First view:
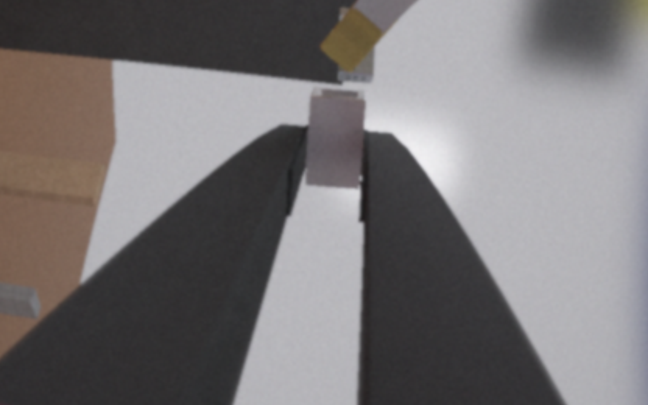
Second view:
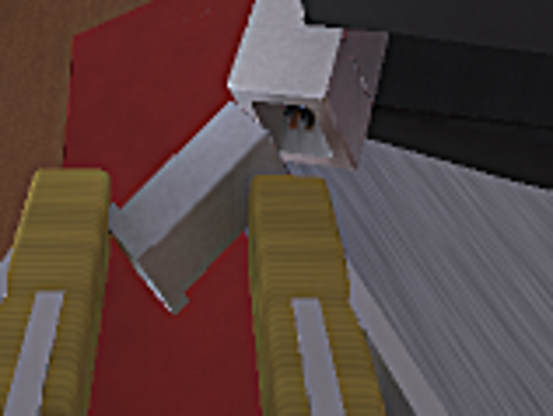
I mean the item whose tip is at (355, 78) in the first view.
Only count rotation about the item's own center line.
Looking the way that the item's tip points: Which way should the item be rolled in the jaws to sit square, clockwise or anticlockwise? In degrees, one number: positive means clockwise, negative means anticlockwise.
32

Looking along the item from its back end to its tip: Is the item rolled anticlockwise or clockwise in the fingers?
Anticlockwise

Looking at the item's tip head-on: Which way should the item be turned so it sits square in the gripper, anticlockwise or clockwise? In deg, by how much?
32 degrees anticlockwise

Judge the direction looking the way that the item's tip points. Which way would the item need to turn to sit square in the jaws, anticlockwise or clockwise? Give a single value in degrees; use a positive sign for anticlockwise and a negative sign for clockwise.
-32
